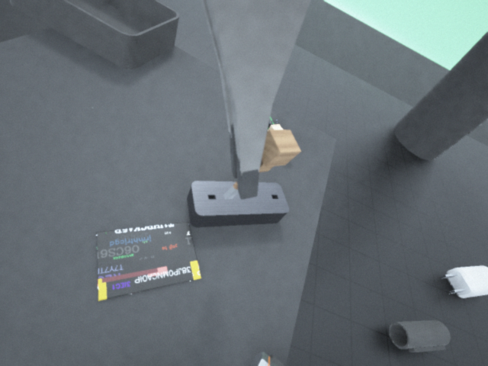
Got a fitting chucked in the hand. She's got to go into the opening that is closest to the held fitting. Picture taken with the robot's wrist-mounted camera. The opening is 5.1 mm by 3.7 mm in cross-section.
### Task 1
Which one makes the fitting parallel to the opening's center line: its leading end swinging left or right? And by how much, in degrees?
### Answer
10.1° right
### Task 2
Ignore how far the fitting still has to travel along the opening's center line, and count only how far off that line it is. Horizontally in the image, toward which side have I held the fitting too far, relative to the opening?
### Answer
The right.
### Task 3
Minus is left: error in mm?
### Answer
8.8 mm
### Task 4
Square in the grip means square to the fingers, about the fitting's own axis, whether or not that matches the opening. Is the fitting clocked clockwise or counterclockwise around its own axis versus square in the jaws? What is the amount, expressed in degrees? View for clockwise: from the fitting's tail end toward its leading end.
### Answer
Hard to tell from this view: probably between 1.0° counterclockwise and 46.0° counterclockwise. I'd look again from closer, or from another side.
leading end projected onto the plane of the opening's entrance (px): [215, 219]
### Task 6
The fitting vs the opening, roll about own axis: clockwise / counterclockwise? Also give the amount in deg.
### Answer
Hard to tell from this view: somewhere between 6.0° counterclockwise and 51.0° counterclockwise. A closer look or another angle would help.
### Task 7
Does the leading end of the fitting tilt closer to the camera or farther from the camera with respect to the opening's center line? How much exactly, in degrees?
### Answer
2.2° farther
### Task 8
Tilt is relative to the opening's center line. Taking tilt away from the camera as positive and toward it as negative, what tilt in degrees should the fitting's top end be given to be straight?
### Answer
+2.2°
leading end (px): [227, 197]
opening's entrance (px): [211, 196]
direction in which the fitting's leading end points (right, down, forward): [-0.49, 0.47, 0.74]
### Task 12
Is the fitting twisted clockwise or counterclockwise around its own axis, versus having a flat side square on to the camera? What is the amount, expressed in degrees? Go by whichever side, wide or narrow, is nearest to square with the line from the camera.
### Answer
Unclear from this view: probably between 39.0° clockwise and 6.0° counterclockwise. I'd look again from closer, or from another side.
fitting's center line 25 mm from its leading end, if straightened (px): [242, 170]
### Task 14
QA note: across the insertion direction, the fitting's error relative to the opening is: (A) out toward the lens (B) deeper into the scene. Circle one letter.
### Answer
A
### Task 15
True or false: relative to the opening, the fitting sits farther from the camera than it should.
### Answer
False
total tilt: 10.4°
